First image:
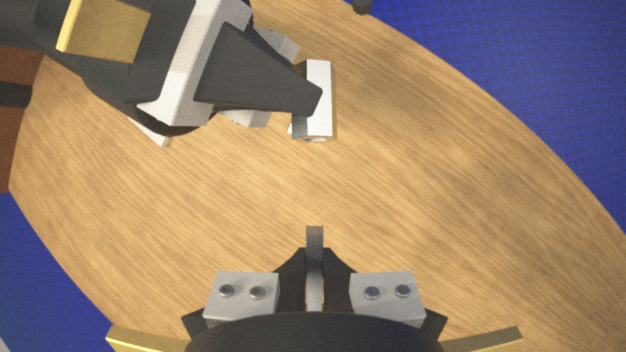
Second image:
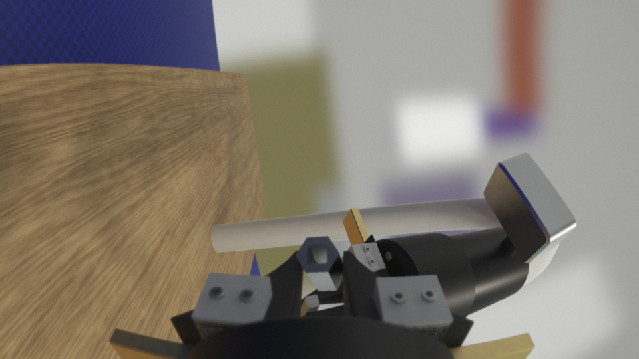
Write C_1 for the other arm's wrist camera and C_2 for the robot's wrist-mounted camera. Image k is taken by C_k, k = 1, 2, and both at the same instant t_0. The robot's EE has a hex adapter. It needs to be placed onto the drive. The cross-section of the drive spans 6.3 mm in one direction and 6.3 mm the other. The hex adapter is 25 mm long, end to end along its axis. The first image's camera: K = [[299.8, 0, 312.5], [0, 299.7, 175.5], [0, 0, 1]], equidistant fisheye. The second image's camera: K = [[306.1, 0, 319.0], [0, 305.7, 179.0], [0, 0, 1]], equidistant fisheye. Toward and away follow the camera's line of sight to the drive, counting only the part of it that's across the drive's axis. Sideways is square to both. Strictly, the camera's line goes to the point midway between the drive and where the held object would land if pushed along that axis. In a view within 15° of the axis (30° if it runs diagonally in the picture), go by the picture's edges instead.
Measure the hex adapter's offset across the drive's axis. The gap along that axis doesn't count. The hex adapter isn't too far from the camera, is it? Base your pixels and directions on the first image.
No, it isn't.
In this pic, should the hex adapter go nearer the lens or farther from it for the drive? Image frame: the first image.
Farther
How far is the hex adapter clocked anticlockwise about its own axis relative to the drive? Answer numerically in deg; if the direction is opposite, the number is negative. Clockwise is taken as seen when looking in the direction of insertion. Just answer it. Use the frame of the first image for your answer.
-16
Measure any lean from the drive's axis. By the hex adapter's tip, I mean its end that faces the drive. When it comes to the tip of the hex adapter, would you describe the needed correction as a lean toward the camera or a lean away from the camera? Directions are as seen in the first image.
Away
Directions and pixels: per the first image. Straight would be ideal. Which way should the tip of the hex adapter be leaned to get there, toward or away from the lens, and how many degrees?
Away from the lens, 20°
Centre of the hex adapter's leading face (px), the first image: (314,139)
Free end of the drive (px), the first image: (314,229)
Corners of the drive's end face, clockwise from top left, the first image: (306,225), (323,225), (323,234), (305,234)
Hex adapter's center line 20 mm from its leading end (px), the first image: (314,80)
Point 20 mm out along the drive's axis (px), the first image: (314,176)
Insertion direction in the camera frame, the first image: [0.00, 0.95, 0.30]
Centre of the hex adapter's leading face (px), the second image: (327,275)
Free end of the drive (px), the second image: (312,301)
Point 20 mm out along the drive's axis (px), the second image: (319,287)
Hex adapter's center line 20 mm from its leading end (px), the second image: (319,258)
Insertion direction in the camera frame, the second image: [-0.16, 0.65, 0.74]
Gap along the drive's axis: 33 mm
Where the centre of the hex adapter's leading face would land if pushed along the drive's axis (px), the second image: (315,300)
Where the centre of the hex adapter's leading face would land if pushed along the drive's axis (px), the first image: (314,232)
